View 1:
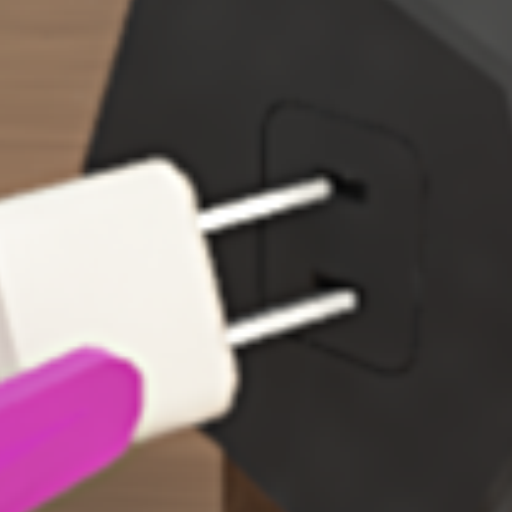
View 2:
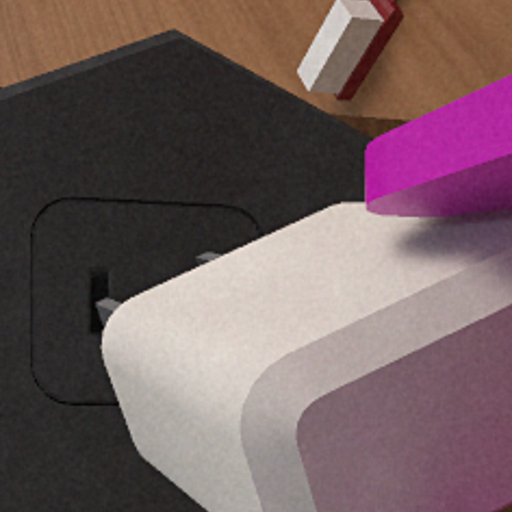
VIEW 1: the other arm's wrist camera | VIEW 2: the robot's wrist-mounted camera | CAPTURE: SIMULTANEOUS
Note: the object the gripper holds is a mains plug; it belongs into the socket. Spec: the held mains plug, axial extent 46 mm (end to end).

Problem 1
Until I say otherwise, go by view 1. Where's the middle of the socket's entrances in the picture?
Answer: (337, 239)
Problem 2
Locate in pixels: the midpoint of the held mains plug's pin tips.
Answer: (326, 244)
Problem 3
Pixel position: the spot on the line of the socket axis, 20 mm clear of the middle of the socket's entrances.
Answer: (217, 299)
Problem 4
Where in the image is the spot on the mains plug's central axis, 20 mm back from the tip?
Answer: (177, 289)
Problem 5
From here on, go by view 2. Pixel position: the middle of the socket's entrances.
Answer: (152, 302)
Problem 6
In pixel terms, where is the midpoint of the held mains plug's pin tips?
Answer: (159, 302)
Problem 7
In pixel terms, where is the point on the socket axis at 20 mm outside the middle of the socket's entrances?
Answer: (245, 282)
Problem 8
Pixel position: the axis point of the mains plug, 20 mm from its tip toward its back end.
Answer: (252, 335)
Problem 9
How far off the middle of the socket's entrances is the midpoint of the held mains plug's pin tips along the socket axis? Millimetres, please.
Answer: 1.8 mm
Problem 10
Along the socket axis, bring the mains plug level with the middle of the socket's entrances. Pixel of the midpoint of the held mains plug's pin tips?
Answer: (152, 304)
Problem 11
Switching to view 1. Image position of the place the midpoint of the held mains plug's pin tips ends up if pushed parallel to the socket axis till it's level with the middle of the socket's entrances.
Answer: (336, 239)
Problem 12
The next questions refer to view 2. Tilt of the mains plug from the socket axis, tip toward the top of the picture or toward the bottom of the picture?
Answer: Up
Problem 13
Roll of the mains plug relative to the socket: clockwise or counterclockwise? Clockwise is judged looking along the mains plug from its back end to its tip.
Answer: Counterclockwise
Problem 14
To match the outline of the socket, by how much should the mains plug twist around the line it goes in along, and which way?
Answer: Clockwise, 25°.
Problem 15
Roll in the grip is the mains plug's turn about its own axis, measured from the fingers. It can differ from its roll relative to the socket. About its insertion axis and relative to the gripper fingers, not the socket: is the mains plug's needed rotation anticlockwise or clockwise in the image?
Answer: clockwise
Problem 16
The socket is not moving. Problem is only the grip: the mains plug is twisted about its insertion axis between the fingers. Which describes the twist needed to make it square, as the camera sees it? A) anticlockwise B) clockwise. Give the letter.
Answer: B
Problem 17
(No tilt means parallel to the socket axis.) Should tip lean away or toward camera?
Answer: toward
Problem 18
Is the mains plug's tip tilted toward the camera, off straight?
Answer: No.
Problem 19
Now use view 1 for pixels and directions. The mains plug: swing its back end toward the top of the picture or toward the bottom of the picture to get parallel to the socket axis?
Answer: Down
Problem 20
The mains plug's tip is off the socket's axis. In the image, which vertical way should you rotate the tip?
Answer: Up
